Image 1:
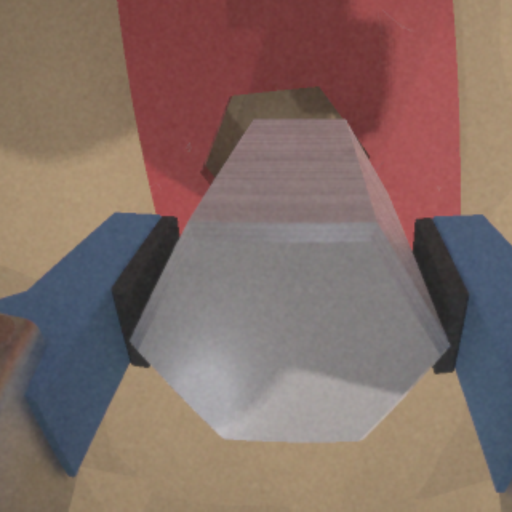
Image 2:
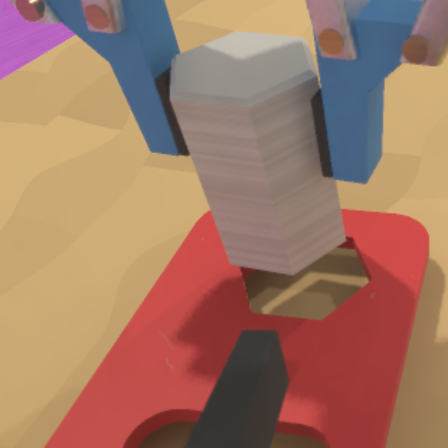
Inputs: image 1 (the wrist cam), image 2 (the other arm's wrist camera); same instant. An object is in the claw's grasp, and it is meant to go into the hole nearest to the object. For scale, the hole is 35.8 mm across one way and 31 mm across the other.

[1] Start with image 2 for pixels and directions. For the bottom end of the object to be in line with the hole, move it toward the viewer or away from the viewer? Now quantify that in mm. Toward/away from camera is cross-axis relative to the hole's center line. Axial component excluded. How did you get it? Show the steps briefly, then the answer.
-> Image 2: leading end at (286, 234), hole at (305, 272)
Image 1: leading end at (300, 192), hole at (283, 165)
Let g be the gap along the axis, d the offset away from image 2's camera, and s the offset to the right in image 2
s ≈ -2.5 mm
In image 2 it looks 10.2 mm out along the axis: 0.73 g + 0.68 d + 0.01 s = 10.2
In image 1 it looks 4.2 mm across the axis (right is positive): 0.71 d - 0.7 s = 4.2
Solving: g = 10.8 mm, d = 3.5 mm
=> toward, 3.5 mm

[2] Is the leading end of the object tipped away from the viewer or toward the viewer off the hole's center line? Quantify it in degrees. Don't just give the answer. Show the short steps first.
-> If it were straight, the object would be seen about 51° from end-on
It's seen about 50° from end-on
Its tail end leans 51 - 50 = 1° toward the viewer, so its leading end points away from the viewer
=> away, 1 degree

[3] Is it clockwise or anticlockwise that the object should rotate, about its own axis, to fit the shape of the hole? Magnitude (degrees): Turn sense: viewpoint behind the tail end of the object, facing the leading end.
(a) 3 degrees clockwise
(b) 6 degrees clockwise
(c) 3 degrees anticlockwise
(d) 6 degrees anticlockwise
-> d

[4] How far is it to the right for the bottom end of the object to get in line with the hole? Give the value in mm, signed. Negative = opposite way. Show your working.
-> Leading end at (286, 234), hole at (305, 272)
Gap along the axis ≈ 10.8 mm
Pushed straight in, it lands at (293, 265)
Its miss has a component of 10.0 px to the left
Scale that way ≈ 3.91 px/mm
Offset = 10.0 / 3.91 = 2.6 mm
=> 2.6

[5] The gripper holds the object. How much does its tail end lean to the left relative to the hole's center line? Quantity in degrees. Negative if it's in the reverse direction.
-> 2

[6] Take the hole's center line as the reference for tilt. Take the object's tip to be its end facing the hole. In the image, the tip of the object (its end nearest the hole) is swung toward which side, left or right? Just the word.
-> right
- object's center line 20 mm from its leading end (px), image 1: (296, 240)
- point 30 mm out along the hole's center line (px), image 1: (267, 232)
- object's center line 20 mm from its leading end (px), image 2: (269, 169)
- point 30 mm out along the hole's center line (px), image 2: (285, 177)
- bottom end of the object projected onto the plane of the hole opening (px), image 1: (302, 172)

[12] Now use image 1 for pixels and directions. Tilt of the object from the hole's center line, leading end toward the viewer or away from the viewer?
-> away

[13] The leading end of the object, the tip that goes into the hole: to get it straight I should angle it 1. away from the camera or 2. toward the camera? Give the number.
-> 2
